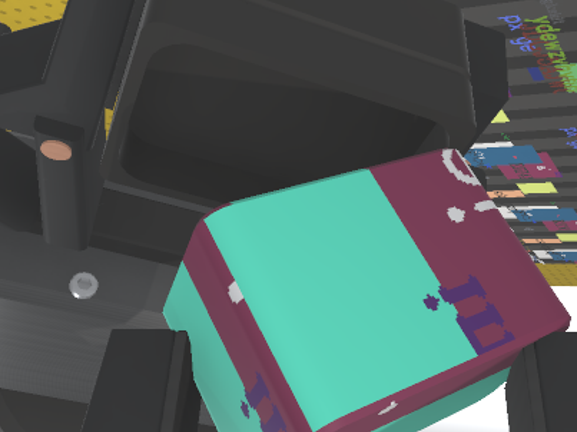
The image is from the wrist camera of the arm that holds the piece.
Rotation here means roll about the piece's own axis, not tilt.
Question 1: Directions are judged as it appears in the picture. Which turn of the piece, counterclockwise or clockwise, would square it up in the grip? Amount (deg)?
24° counterclockwise

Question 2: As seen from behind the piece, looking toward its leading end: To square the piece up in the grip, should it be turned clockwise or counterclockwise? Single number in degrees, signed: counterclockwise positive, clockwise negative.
24
